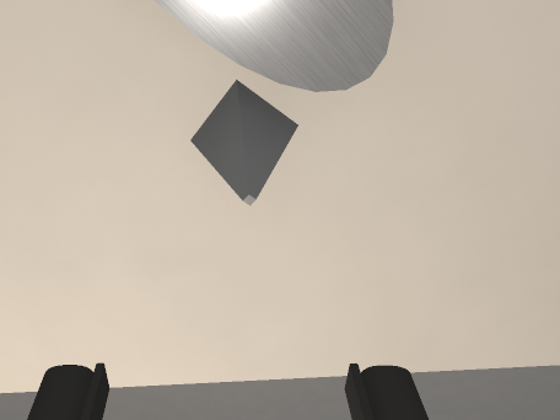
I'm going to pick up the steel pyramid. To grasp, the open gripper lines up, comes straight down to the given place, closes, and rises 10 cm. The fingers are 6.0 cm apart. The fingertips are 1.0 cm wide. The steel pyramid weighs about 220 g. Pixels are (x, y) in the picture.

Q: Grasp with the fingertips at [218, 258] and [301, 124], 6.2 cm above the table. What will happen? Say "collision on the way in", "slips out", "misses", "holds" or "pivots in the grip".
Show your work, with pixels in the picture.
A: Way in: clear.
Between the pads: nothing. They close 0.3 cm short of it.
Answer: misses
